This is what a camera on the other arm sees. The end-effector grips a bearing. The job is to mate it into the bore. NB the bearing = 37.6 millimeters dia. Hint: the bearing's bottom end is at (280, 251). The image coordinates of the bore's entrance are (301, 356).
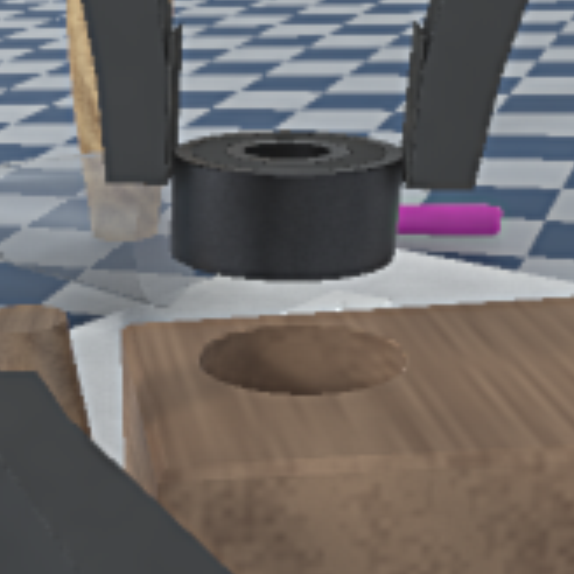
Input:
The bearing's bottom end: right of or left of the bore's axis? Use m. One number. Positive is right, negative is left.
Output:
-0.0042
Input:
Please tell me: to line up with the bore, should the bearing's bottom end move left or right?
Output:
right
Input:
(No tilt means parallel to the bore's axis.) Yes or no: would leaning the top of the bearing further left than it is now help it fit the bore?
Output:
yes
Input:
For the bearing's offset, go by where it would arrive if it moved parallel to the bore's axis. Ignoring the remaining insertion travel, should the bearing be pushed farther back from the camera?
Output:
Yes.
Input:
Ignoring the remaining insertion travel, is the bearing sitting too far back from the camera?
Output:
No.
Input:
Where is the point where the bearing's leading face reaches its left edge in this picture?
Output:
(169, 248)
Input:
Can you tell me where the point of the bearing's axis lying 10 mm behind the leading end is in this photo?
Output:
(284, 193)
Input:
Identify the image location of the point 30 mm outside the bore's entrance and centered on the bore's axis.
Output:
(306, 202)
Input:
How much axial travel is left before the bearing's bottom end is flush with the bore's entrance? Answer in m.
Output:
0.0268 m
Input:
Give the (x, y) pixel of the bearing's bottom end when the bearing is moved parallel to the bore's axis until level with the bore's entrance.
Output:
(276, 396)
